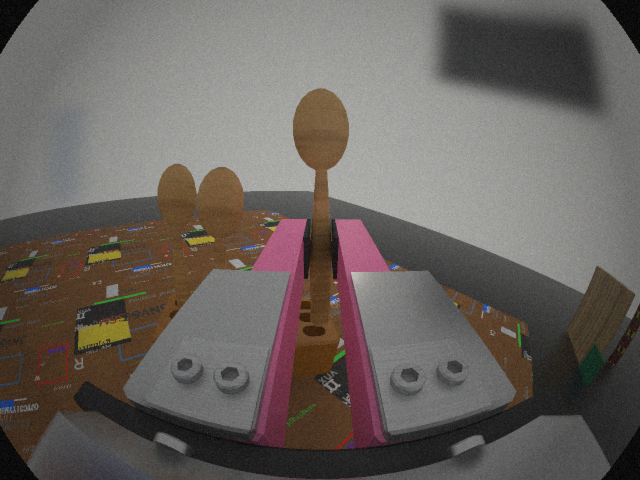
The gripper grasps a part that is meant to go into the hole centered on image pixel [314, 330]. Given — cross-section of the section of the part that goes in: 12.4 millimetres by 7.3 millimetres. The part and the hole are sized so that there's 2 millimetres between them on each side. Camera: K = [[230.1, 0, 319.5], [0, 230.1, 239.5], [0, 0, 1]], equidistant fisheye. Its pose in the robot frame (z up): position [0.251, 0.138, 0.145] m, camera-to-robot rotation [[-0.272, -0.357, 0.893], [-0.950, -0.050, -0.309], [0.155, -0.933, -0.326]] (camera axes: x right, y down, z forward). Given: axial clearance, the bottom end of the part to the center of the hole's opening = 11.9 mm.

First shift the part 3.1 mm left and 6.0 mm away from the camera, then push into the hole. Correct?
Not yet. Swing the part's rear end 8 deg right and 2 deg away from the camera, pivoting on its lower end. Turn it 3 deg counterclockwise, as seen from its rear end. Then make that move, and slide it straight in.
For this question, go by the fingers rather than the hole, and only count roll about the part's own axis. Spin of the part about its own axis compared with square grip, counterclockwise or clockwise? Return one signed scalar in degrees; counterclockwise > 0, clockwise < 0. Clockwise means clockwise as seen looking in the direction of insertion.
13
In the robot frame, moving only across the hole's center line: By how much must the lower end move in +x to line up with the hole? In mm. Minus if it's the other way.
6.7
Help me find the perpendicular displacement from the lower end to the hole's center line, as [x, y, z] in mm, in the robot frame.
[6.7, 0.6, 0.0]
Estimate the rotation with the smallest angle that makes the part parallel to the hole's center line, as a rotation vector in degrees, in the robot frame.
[9, -1, 0]
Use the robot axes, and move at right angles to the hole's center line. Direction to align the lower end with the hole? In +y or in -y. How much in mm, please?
+y, 0.6 mm
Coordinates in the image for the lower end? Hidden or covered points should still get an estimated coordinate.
(320, 324)
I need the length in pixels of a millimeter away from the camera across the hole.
0.9
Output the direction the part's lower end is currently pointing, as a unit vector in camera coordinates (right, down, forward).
[-0.01, 0.94, 0.35]
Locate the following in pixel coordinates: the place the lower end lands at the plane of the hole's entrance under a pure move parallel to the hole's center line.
(317, 337)
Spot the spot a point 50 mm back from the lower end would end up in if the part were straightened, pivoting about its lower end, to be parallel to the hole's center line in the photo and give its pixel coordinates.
(334, 254)
